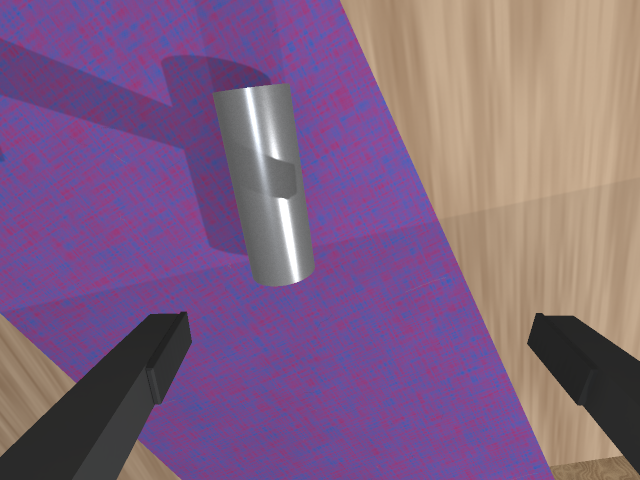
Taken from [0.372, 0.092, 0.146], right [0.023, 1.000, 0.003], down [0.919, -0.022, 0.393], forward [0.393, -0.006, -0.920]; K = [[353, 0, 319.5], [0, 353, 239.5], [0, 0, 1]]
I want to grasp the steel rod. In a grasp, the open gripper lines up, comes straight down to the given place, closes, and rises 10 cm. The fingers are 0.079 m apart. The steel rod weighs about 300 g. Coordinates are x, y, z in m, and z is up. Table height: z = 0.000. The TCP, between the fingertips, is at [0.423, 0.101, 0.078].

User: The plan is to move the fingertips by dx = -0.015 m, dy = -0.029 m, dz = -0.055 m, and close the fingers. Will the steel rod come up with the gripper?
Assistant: No.
